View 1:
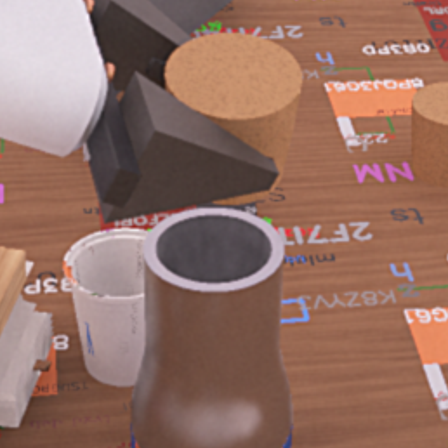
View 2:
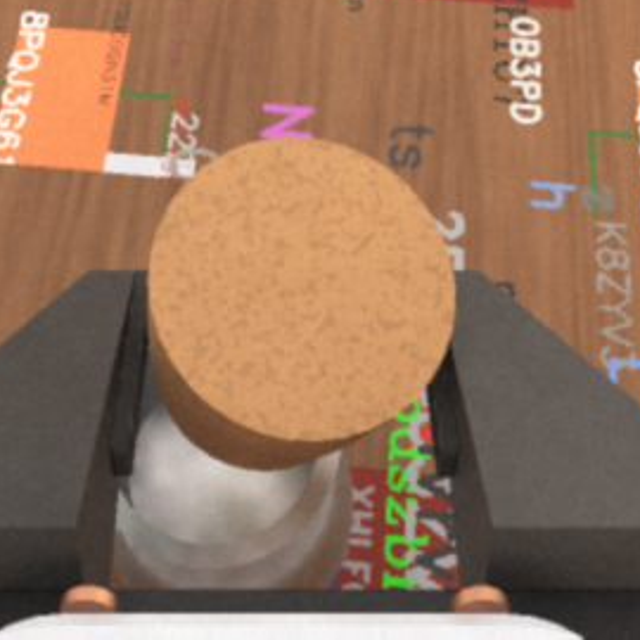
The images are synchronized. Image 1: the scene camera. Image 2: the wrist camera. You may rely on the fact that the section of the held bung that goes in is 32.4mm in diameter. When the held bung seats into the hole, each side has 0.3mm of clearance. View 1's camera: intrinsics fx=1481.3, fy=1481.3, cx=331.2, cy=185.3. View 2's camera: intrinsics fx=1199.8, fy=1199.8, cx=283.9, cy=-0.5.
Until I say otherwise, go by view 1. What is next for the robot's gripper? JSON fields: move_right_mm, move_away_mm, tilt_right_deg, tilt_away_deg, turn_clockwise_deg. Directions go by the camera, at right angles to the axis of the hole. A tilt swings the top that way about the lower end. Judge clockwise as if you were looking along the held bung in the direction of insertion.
{"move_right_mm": -3.6, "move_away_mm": 7.4, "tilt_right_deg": -2, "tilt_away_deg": 9, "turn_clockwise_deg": 0}
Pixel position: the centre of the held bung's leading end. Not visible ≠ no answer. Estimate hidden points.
(228, 167)
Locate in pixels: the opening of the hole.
(213, 247)
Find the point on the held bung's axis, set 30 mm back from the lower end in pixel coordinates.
(233, 79)
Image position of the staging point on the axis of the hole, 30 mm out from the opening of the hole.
(215, 158)
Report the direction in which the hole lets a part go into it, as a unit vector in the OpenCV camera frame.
[-0.05, 0.83, 0.56]
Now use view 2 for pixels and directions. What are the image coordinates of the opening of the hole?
(213, 428)
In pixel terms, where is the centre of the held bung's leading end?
(262, 357)
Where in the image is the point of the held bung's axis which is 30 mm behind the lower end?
(301, 283)
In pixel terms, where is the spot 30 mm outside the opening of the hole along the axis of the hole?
(202, 375)
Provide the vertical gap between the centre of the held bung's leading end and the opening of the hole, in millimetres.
31.9 mm
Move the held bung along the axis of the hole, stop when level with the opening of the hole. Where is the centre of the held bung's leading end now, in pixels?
(265, 415)
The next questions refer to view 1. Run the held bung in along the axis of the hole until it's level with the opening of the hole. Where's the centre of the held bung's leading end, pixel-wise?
(226, 263)
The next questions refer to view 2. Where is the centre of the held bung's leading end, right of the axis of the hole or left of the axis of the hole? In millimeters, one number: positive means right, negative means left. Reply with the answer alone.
8.0
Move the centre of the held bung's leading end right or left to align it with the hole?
Left
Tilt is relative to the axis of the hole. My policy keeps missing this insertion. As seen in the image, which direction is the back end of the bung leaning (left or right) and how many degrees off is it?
Right, 9 degrees
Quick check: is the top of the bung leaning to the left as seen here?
No.
